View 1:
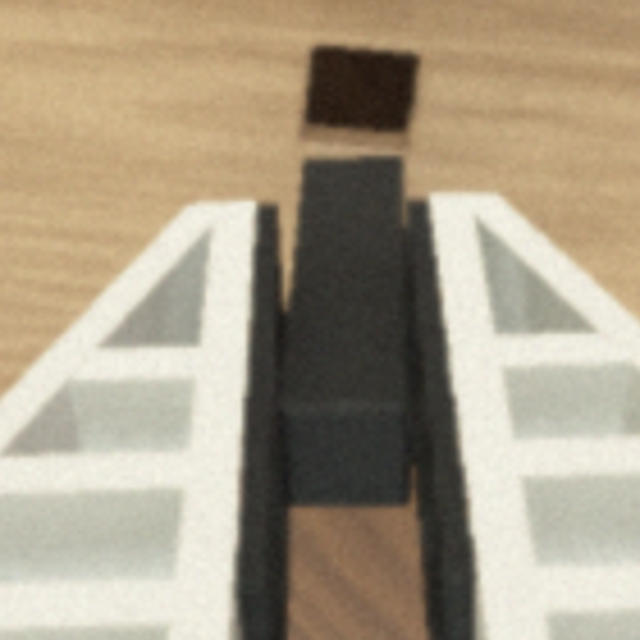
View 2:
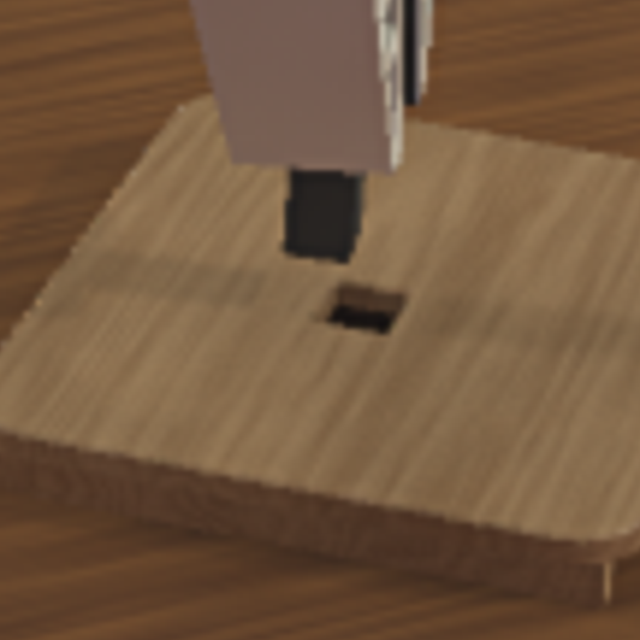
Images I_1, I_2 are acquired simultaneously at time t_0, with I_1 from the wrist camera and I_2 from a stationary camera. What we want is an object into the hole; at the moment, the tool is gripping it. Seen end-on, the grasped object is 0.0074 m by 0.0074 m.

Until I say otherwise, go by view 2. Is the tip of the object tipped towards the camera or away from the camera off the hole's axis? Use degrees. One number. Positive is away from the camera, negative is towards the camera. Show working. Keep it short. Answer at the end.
Tip at (321, 244)
10 mm back along its center line: (327, 164)
If it were straight, that would be at (323, 165)
The difference has a component of 0.7 px away from the camera
At about 4.85 px/mm, that's 0.7 / 4.85 = 0.1 mm
Its tail end leans asin(0.1 / 10) = 1° that way, so its tip points towards the camera
So: -1
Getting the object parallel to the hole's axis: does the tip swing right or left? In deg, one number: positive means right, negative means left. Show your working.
Tip at (321, 244)
10 mm back along its center line: (327, 164)
If it were straight, that would be at (323, 165)
The difference has a component of 4.2 px right
At about 9.42 px/mm, that's 4.2 / 9.42 = 0.4 mm
Its tail end leans asin(0.4 / 10) = 2° that way, so its tip points left
So: 2
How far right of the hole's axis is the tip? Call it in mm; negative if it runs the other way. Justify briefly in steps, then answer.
Tip at (321, 244), hole at (361, 305)
Gap along the axis ≈ 6.8 mm
Pushed straight in, it lands at (320, 298)
Its miss has a component of 41.2 px left
Scale that way ≈ 9.3 px/mm
Offset = 41.2 / 9.3 = 4.4 mm
So: -4.4
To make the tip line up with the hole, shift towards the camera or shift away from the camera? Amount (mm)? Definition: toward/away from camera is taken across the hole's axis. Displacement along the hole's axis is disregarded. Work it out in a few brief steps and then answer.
View 2: tip at (321, 244), hole at (361, 305)
View 1: tip at (354, 198), hole at (361, 101)
Let g be the gap along the axis, d the offset away from view 2's camera, and s the offset to the right in view 2
s ≈ -4.4 mm
In view 2 it looks 6.5 mm out along the axis: 0.84 g + 0.54 d = 6.5
In view 1 it looks -0.6 mm across the axis (right is positive): -0.98 d - 0.18 s = -0.6
Solving: g = 6.8 mm, d = 1.4 mm
So: Towards, 1.4 mm
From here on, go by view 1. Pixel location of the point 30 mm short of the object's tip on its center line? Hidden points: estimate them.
(345, 447)
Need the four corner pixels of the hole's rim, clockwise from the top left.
(312, 45), (422, 56), (408, 154), (301, 143)
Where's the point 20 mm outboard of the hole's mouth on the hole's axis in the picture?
(363, 240)
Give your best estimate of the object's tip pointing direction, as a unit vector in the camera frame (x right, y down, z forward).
[0.04, -0.49, 0.87]
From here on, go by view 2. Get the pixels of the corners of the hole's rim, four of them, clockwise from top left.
(337, 279), (410, 292), (386, 332), (312, 319)
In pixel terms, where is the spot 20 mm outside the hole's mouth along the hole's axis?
(365, 147)
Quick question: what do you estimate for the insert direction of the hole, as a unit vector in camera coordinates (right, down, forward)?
[-0.06, 0.91, 0.40]
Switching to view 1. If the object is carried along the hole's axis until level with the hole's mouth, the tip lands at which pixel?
(354, 154)
